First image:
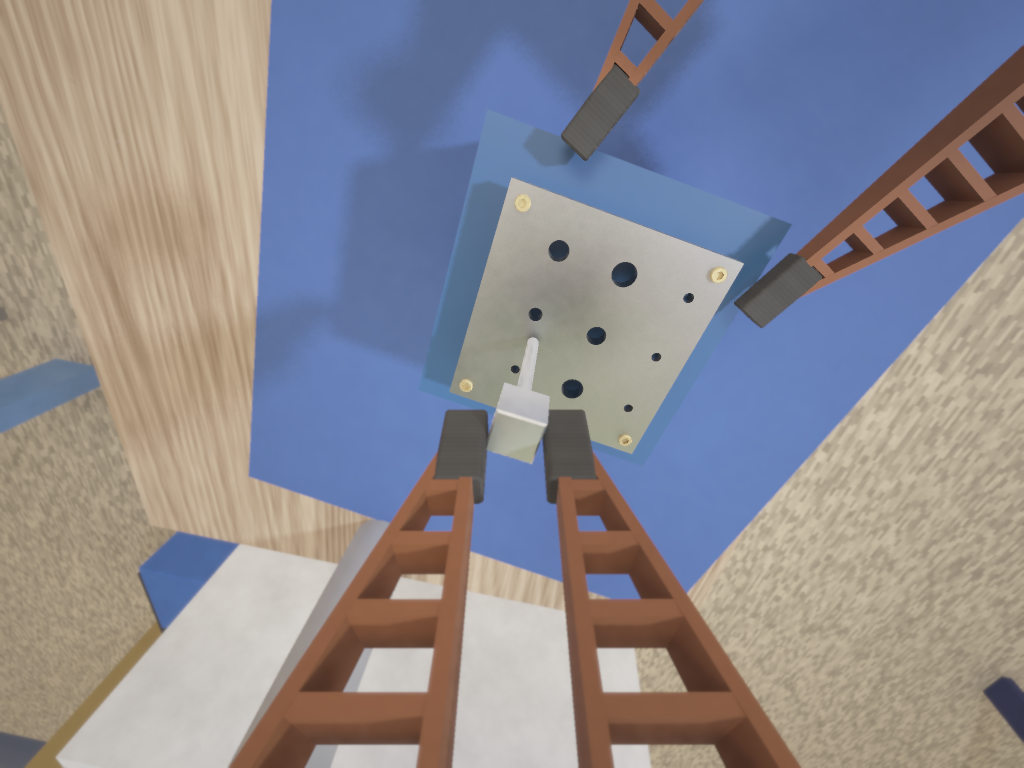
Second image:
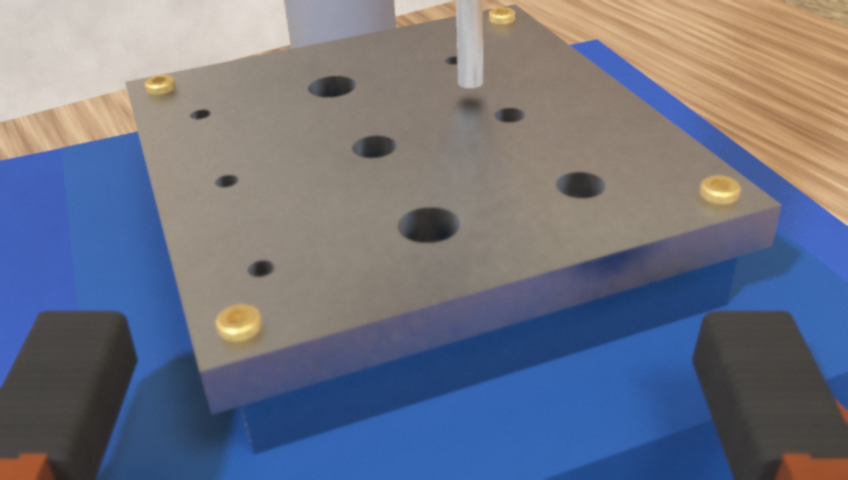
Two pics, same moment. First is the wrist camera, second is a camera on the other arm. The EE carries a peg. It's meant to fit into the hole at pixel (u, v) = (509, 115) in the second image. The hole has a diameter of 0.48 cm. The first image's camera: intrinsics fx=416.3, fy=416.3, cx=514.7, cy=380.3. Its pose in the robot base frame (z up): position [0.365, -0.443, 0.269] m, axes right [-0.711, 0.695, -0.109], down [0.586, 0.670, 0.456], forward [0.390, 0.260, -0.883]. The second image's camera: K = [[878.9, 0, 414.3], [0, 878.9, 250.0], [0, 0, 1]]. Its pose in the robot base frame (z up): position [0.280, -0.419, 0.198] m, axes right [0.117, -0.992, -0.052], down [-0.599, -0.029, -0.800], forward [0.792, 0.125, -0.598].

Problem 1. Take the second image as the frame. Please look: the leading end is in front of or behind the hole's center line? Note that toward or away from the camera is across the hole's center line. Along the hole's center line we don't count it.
Behind
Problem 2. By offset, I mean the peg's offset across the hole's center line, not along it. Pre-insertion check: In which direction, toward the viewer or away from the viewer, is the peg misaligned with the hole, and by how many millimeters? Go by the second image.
Away from the viewer, 7 mm
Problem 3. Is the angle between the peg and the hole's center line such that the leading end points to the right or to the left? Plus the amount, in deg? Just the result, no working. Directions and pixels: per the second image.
0°
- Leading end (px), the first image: (532, 342)
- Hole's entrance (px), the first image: (535, 314)
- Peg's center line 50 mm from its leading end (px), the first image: (518, 420)
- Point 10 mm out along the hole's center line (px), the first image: (533, 324)
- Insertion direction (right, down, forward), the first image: [0.11, -0.46, 0.88]
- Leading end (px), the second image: (470, 82)
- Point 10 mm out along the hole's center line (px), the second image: (510, 54)
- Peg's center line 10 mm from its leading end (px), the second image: (469, 23)
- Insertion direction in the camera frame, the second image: [0.05, 0.80, 0.60]
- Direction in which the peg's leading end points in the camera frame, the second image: [0.05, 0.80, 0.60]
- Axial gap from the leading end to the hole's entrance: 2 mm
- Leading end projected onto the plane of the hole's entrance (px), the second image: (470, 93)
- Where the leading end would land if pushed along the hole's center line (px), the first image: (533, 340)
